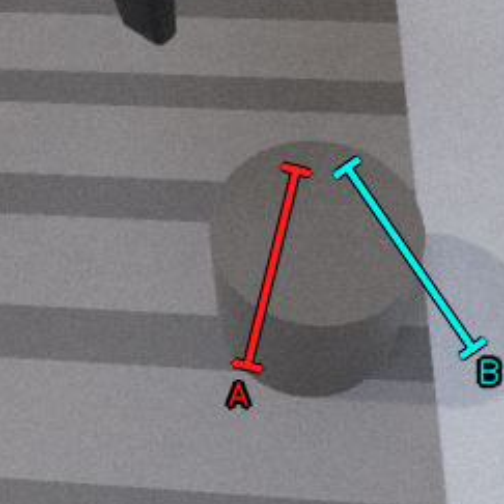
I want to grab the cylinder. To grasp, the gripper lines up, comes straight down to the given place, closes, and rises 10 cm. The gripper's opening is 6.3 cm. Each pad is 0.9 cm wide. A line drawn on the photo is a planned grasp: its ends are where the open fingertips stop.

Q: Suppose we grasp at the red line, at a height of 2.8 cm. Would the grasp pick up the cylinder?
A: Yes
